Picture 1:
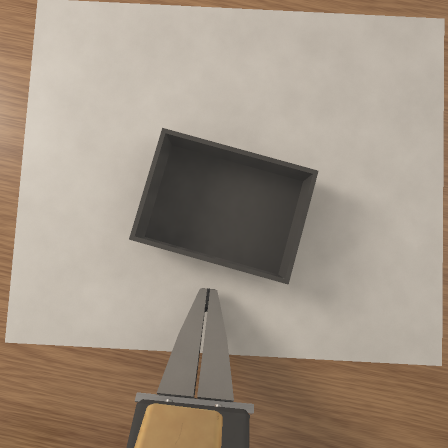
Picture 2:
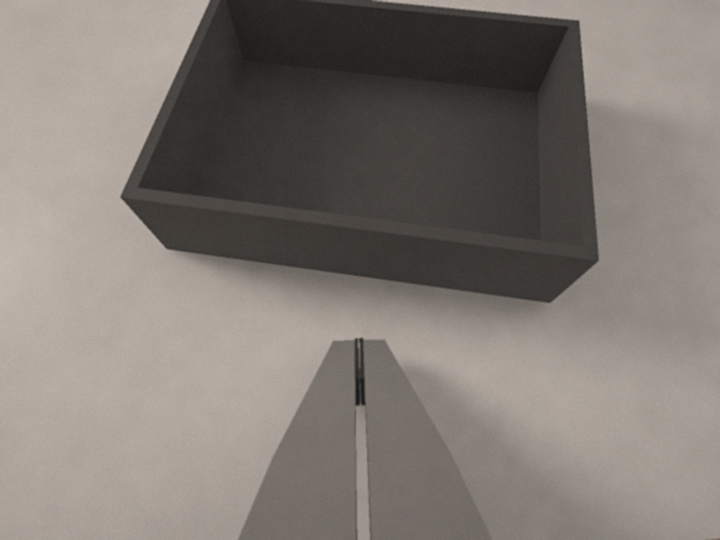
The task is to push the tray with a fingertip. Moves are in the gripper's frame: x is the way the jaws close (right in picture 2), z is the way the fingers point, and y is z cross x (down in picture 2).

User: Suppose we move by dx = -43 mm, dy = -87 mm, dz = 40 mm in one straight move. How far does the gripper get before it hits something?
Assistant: About 36 mm
